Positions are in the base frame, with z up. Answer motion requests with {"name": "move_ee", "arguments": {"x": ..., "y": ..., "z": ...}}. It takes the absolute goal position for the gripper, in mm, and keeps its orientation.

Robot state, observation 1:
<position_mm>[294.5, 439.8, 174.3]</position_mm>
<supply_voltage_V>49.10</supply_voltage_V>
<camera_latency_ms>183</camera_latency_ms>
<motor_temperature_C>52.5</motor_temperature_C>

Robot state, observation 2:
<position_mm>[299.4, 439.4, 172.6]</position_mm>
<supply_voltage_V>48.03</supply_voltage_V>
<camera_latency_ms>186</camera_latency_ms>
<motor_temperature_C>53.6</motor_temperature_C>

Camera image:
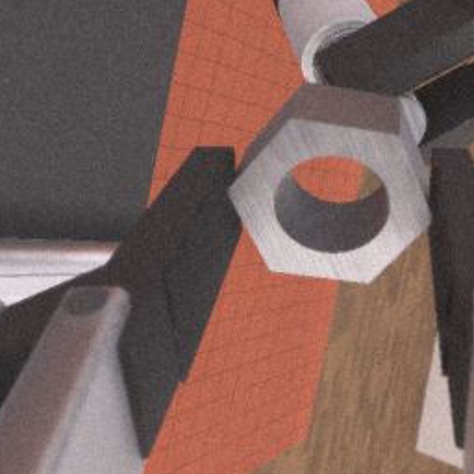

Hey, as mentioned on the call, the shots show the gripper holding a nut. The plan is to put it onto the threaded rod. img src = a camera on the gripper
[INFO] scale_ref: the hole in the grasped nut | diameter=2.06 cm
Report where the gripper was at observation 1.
[294.5, 439.8, 174.3]
